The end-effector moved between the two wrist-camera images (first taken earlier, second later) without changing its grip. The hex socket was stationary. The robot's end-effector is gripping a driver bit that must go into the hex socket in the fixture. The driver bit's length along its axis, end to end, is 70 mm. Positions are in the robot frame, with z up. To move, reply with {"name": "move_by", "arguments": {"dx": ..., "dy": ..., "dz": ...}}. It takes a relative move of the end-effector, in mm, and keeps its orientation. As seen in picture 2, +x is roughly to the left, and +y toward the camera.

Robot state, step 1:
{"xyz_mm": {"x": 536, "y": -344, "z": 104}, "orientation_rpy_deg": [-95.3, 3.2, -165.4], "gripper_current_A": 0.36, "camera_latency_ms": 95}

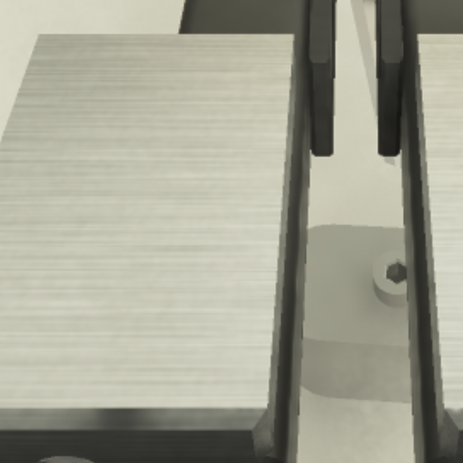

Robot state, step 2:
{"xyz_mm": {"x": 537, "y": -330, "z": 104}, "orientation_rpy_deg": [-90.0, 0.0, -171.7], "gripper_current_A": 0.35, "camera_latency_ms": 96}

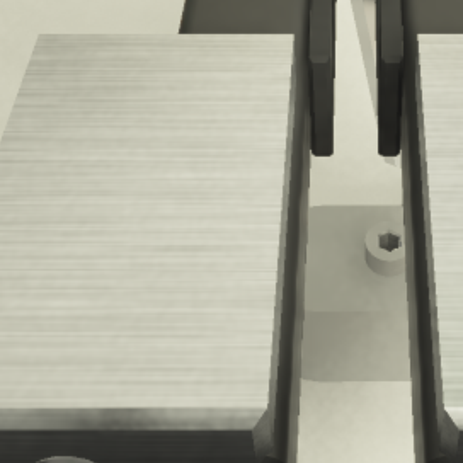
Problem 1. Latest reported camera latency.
96 ms
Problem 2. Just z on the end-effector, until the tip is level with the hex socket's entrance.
{"name": "move_by", "arguments": {"dx": 0, "dy": 0, "dz": -31}}
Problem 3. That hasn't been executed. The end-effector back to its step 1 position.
{"name": "move_by", "arguments": {"dx": -1, "dy": -14, "dz": 0}}
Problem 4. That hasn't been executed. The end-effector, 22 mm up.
{"name": "move_by", "arguments": {"dx": 0, "dy": 0, "dz": 22}}
